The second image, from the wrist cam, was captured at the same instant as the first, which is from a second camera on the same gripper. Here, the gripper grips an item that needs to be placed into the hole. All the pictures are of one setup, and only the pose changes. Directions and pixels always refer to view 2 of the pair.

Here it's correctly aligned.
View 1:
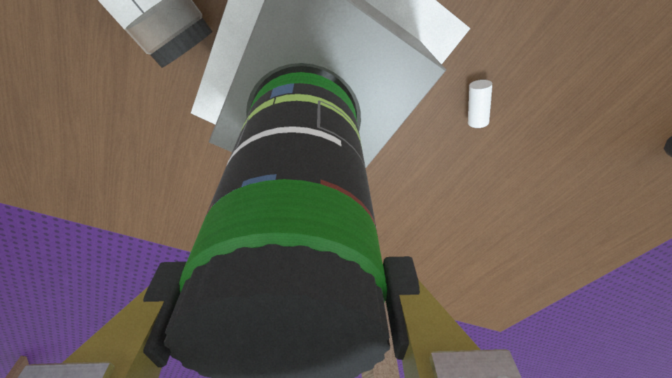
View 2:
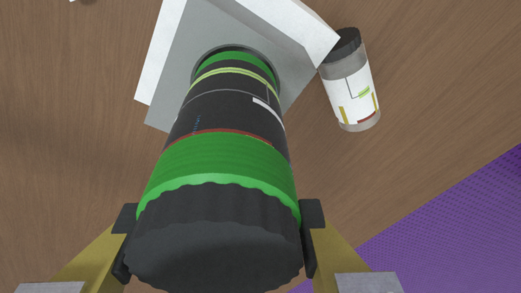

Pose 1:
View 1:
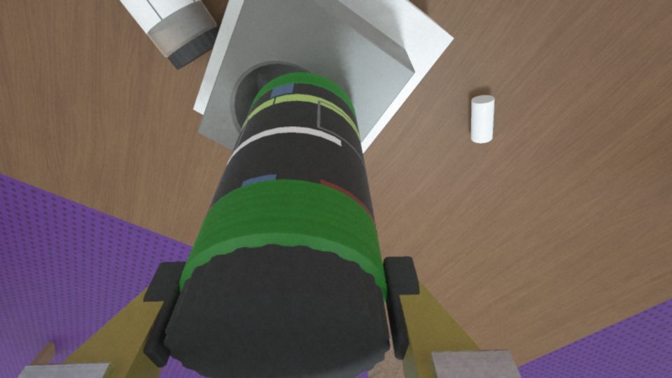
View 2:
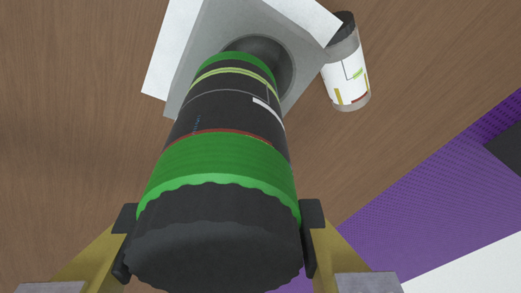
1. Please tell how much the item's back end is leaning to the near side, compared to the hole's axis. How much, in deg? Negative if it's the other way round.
+4
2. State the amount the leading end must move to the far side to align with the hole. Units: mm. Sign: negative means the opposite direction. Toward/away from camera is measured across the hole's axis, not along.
-0.2
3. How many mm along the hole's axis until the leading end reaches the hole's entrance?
13.3 mm

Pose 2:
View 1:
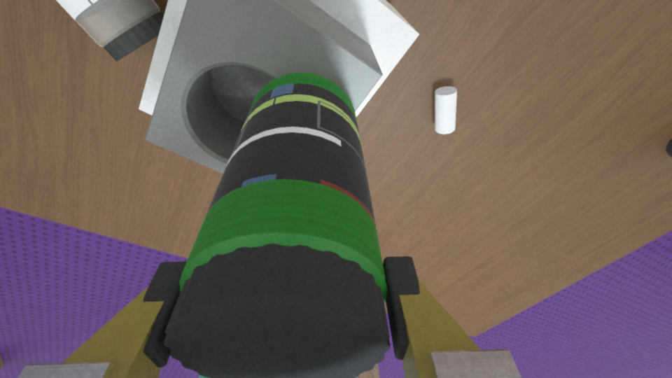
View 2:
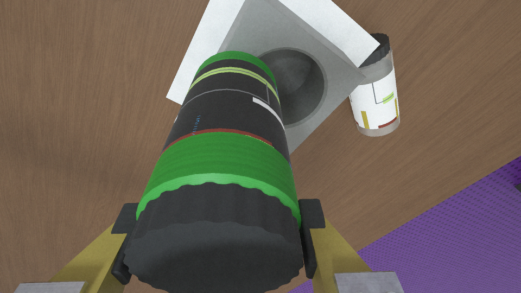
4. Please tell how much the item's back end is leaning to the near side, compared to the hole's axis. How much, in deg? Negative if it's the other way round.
0
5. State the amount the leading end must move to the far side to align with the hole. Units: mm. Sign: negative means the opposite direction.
+3.5
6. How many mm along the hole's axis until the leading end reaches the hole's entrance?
0.2 mm

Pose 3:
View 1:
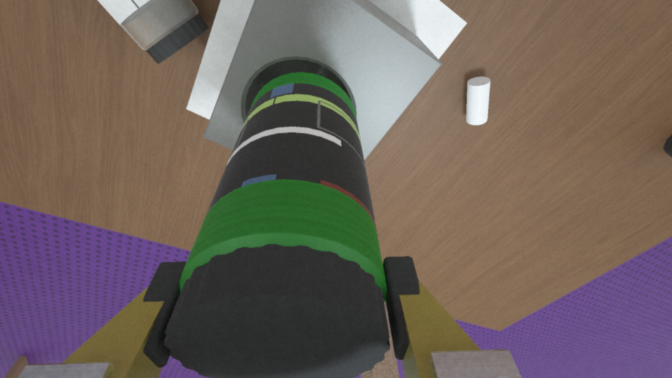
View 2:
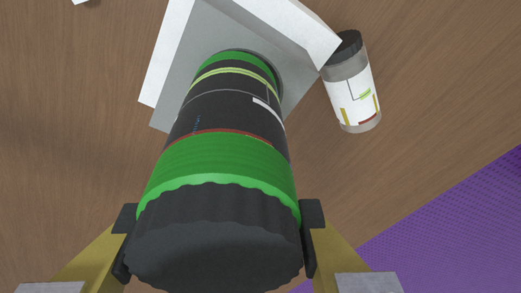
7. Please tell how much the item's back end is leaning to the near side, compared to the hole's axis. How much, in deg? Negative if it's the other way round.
0
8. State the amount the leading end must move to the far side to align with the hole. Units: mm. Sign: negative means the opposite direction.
+2.5
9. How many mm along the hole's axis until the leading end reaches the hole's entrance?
3.4 mm

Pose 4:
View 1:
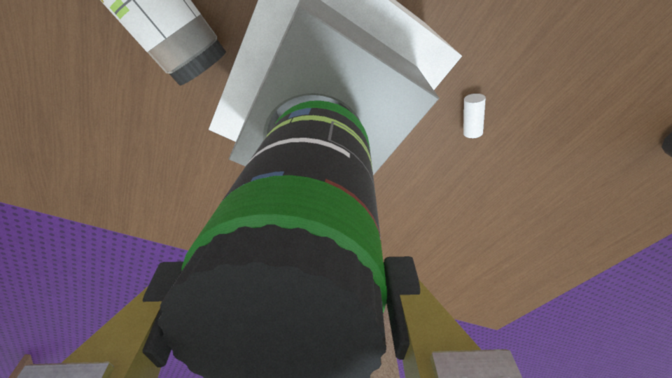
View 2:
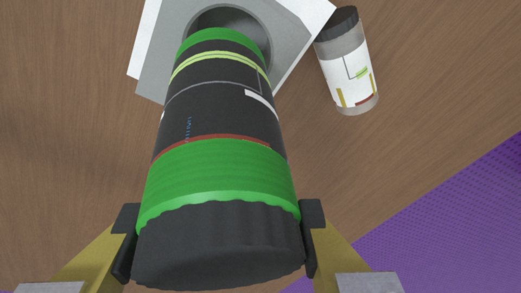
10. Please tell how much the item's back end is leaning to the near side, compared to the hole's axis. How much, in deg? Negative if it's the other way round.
-8
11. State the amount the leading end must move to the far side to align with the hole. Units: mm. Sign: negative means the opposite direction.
-5.3
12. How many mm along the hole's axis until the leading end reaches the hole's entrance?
15.8 mm

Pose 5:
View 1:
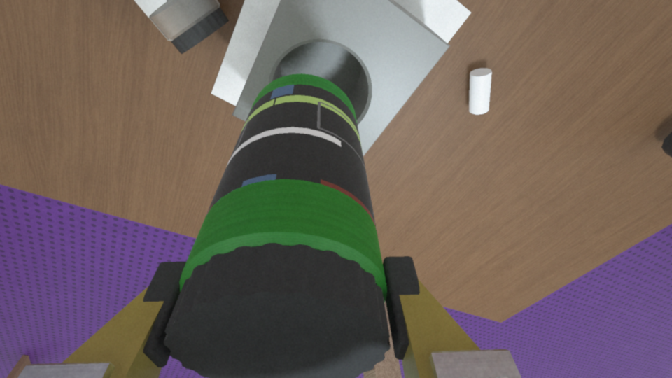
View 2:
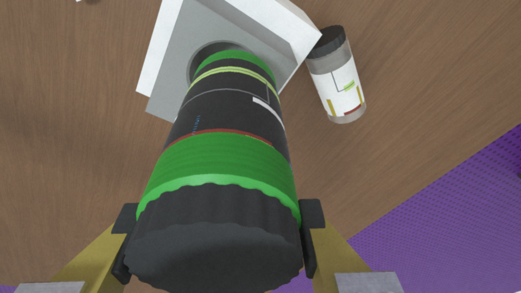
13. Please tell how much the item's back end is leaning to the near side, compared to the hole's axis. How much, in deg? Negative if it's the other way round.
0
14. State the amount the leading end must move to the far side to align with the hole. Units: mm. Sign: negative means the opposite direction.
+7.3
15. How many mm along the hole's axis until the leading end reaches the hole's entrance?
27.2 mm
